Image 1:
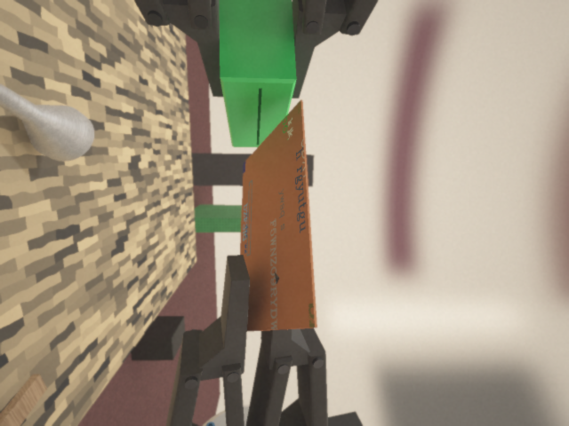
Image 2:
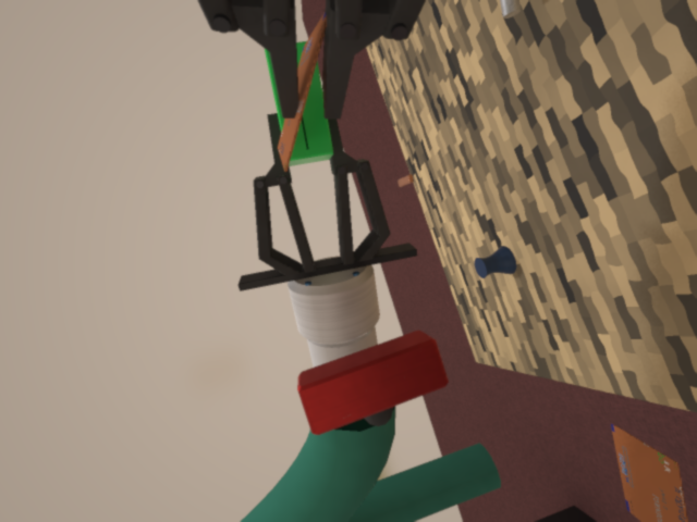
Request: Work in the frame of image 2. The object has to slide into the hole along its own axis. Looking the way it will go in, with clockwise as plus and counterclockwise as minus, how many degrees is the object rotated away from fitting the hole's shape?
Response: +27°
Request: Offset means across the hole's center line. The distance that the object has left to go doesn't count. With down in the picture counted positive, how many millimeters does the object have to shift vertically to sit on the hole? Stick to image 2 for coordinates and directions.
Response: -1 mm
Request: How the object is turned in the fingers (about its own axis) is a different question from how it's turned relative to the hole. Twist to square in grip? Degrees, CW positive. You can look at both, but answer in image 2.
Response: -18°
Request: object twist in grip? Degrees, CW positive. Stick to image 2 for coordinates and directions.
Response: +18°
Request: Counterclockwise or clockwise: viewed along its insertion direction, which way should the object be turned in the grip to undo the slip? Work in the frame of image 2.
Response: It should be turned counterclockwise in the grip.
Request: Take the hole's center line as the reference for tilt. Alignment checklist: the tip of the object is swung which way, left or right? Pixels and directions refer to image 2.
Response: left
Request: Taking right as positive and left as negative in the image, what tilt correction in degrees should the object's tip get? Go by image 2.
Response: 5°
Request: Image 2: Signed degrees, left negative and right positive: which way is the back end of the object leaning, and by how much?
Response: +5°
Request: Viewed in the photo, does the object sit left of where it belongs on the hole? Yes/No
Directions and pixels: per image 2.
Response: Yes
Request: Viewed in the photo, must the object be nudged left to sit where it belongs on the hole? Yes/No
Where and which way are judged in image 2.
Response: No
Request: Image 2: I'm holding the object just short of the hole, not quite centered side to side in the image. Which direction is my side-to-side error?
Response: Leftward.
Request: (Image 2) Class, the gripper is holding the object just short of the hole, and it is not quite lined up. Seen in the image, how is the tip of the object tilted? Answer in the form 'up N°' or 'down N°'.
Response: up 13°
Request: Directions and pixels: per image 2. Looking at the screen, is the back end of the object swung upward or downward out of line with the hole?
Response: downward
